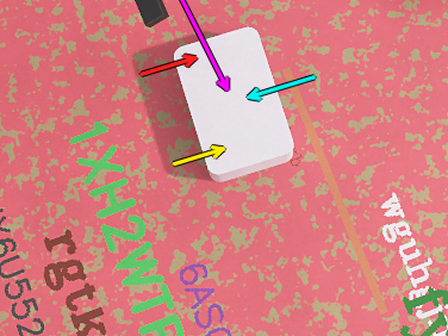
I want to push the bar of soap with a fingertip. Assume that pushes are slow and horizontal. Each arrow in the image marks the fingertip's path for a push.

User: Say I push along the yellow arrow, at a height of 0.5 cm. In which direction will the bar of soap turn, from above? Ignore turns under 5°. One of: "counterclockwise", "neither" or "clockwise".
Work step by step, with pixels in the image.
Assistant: The push goes from (174, 163) to (223, 149).
In the image, it goes mostly right.
The center of mass is at (234, 104).
The push's line passes below the center of mass.
Pushing right, below the center of mass, turns it counterclockwise.
Answer: counterclockwise
